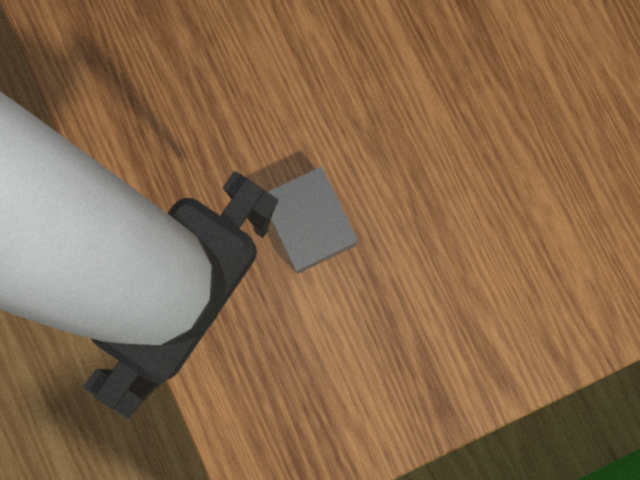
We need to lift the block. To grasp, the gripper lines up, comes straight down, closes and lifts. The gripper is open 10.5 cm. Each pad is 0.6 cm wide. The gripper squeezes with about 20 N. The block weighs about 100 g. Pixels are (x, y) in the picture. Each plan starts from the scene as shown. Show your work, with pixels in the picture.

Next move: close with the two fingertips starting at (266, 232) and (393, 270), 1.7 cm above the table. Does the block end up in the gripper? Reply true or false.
Way in: clear.
The fingers overlap it by 1.5 cm from their tips.
They meet a corner or a slope.
That's too steep for friction to hold.
Answer: false

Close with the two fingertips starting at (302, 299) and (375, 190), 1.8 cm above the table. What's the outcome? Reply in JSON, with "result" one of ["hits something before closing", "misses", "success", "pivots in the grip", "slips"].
Way in: clear.
The fingers overlap it by 1.4 cm from their tips.
They meet a corner or a slope.
That's too steep for friction to hold.
Answer: {"result": "slips"}

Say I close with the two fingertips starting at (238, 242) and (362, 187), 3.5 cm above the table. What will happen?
Way in: clear.
Between the pads: nothing. They close 0.3 cm short of it.
Answer: The fingers miss it, and close on air.

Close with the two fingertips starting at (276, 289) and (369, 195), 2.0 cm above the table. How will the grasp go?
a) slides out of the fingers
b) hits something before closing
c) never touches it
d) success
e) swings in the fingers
Way in: clear.
The fingers overlap it by 1.2 cm from their tips.
Width at the pads: 5.7 cm
Once gripped, the pads press on it about 10° from head-on.
Weight: about 100 g
Center of mass: (309, 221), 2.2 cm horizontally from the middle of where it's gripped
The pads can hold that.
Answer: d

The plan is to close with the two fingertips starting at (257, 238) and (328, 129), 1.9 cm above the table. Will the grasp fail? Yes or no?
Way in: clear.
The fingers overlap it by 1.3 cm from their tips.
They meet a corner or a slope.
That's too steep for friction to hold.
Answer: Yes

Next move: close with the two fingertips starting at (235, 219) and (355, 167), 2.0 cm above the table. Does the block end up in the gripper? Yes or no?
Way in: clear.
The fingers overlap it by 1.2 cm from their tips.
Width at the pads: 5.3 cm
Once gripped, the pads press on it head-on.
Weight: about 100 g
Center of mass: (309, 221), 2.4 cm horizontally from the middle of where it's gripped
The pads can hold that.
Answer: Yes

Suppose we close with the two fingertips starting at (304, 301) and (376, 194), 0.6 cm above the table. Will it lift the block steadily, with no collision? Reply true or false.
Way in: clear.
The fingers overlap it by 2.6 cm from their tips.
They meet a corner or a slope.
That's too steep for friction to hold.
Answer: false
